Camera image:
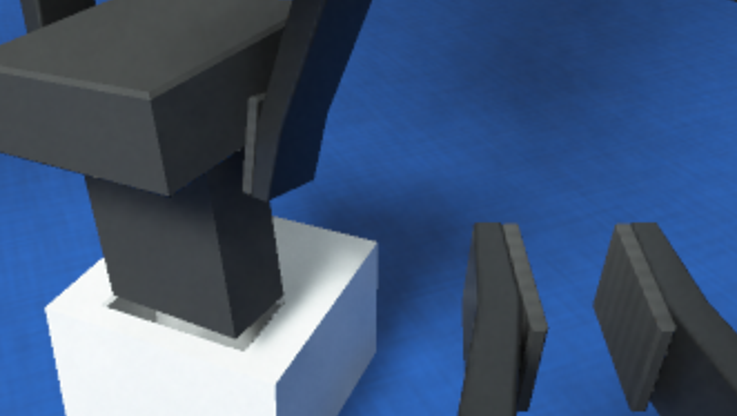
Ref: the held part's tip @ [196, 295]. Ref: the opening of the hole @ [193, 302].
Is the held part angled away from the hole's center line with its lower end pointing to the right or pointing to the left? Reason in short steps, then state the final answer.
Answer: Lower end at [196, 295]
50 mm back along its center line: [160, 112]
If it were straight, that would be at [178, 115]
The difference has a component of 17.5 px to the left
At about 4.48 px/mm, that's 17.5 / 4.48 = 3.9 mm
Its rear end leans asin(3.9 / 50) = 4° that way, so its lower end points to the right
=> right
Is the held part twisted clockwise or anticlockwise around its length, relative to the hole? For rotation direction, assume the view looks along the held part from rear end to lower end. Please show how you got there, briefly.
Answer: Across its lower end, its midline runs from [170, 316] to [220, 275]
Matched to the hole, that would run from [175, 317] to [216, 274]
So it's rolled about 8° clockwise
=> clockwise
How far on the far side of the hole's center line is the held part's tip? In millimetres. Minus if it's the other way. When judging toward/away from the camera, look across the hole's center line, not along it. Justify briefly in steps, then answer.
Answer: Lower end at [196, 295], hole at [193, 302]
Gap along the axis ≈ 7.1 mm
Pushed straight in, it lands at [198, 317]
Its miss has a component of 15.1 px nearer to the camera
Scale that way ≈ 2.45 px/mm
Offset = 15.1 / 2.45 = 6.2 mm
=> -6.2
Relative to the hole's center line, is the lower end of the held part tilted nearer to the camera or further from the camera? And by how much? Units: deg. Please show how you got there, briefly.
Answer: Lower end at [196, 295]
50 mm back along its center line: [160, 112]
If it were straight, that would be at [178, 115]
The difference has a component of 5.8 px further from the camera
At about 1.92 px/mm, that's 5.8 / 1.92 = 3.0 mm
Its rear end leans asin(3.0 / 50) = 3° that way, so its lower end points nearer to the camera
=> nearer, 3 deg
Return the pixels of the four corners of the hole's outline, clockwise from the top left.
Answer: [105, 304], [149, 263], [281, 301], [243, 348]
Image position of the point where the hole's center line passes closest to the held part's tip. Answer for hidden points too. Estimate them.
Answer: [191, 280]
